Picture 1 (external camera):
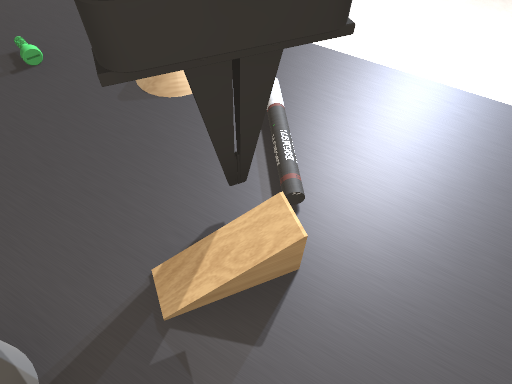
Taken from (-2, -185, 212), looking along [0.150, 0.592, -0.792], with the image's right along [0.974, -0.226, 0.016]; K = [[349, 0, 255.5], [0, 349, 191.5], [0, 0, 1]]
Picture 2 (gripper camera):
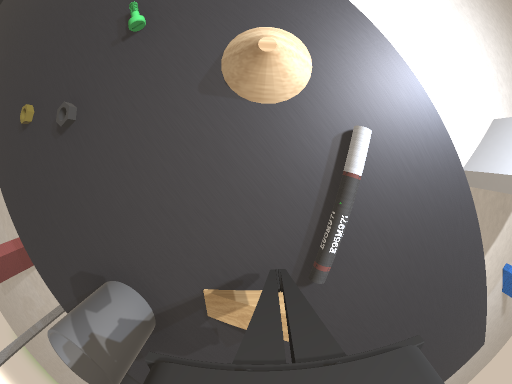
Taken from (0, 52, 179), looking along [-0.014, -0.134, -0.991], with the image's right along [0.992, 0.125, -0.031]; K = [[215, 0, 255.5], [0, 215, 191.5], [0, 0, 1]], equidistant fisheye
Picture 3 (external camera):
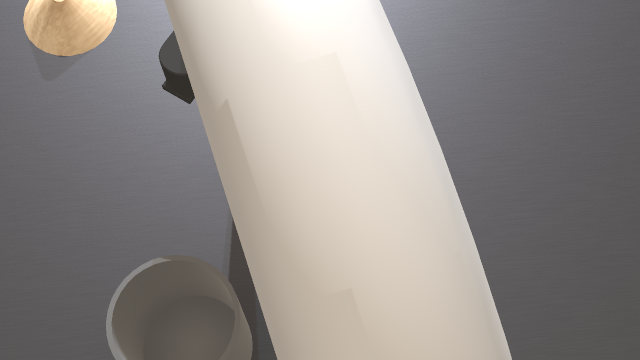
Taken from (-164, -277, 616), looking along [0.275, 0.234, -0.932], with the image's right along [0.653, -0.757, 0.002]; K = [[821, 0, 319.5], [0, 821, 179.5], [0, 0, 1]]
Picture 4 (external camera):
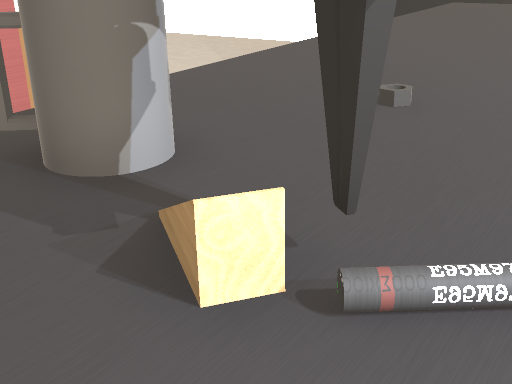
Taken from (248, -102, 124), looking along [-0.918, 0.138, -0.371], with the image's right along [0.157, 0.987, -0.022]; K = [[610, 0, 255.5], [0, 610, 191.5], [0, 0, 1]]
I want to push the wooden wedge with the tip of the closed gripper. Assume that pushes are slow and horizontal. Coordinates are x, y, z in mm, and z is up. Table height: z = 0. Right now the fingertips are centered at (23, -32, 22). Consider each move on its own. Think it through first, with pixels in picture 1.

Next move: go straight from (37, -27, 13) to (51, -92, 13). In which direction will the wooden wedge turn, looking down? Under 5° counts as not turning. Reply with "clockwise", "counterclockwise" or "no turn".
Center of mass: (244, 253)
Path: (254, 182) to (298, 256)
Looking along the push, its line passes 31 mm left of the center of mass.
Pushing on the left turns it clockwise.
Answer: clockwise

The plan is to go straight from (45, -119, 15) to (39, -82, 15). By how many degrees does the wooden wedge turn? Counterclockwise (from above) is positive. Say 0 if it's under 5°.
Center of mass: (244, 253)
Path: (303, 298) to (277, 244)
Looking along the push, its line passes 21 mm right of the center of mass.
Pushing on the right turns it counterclockwise.
Answer: 17

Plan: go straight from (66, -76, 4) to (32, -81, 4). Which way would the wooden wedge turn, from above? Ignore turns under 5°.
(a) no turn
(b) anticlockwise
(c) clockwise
Center of mass: (244, 253)
Path: (311, 236) to (265, 253)
The line of the push goes through the center of mass.
That leaves almost no lever to turn it.
Answer: a

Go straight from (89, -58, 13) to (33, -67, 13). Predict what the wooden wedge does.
Center of mass: (244, 253)
Path: (335, 202) to (261, 228)
Looking along the push, its line passes 14 mm right of the center of mass.
Pushing on the right turns it counterclockwise.
Answer: It slides, and turns counterclockwise by about 10° (seen from above).

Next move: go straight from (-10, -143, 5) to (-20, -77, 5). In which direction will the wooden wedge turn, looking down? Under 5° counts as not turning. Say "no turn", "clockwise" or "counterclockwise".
Center of mass: (244, 253)
Path: (217, 368) to (185, 263)
Looking along the push, its line passes 37 mm left of the center of mass.
Pushing on the left turns it clockwise.
Answer: clockwise
